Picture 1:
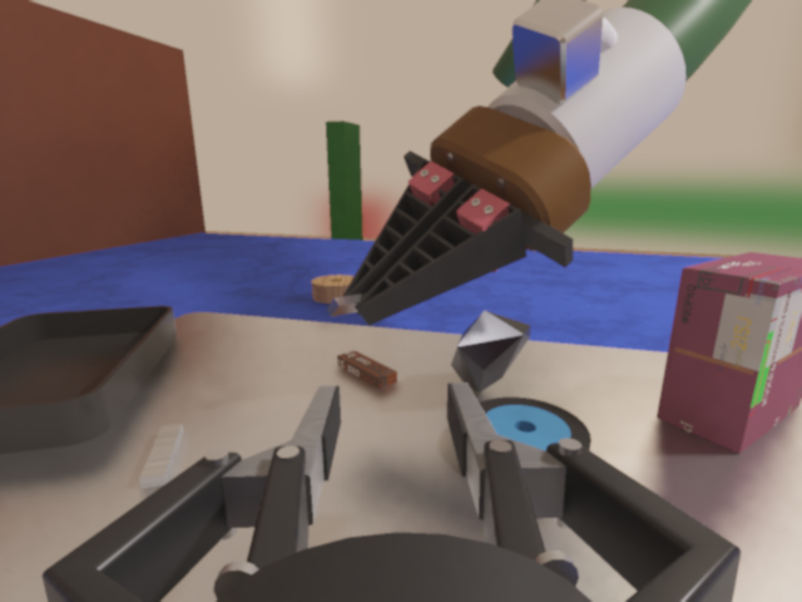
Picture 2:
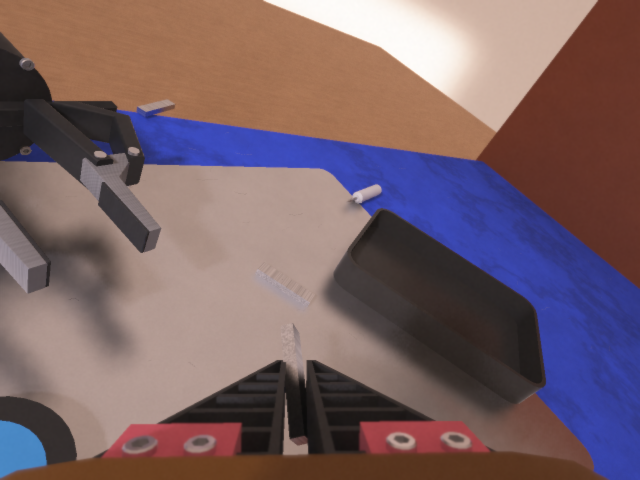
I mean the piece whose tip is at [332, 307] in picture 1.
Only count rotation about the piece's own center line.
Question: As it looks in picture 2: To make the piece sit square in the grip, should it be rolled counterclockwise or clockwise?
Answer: clockwise

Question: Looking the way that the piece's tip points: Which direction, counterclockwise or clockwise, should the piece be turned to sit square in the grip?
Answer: clockwise

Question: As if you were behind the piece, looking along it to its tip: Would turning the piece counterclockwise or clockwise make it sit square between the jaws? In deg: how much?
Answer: clockwise, 18 deg

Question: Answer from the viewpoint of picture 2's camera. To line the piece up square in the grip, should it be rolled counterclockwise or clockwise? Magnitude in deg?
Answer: clockwise, 18 deg
